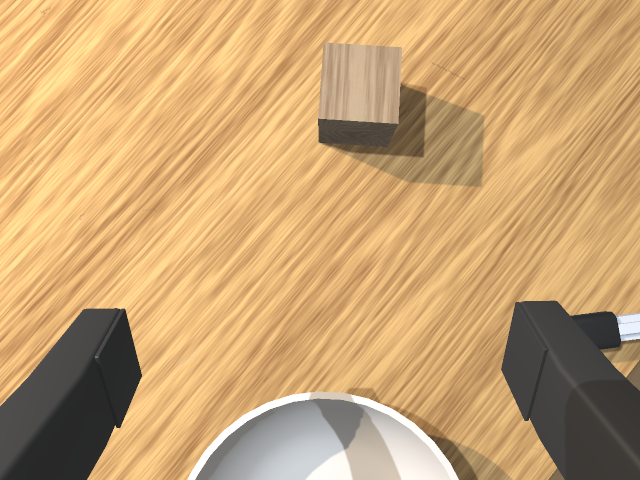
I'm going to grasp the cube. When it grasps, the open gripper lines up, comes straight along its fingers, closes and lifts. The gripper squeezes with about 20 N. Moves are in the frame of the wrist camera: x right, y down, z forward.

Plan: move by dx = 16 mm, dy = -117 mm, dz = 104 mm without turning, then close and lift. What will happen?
The fingers miss it, and close on air.
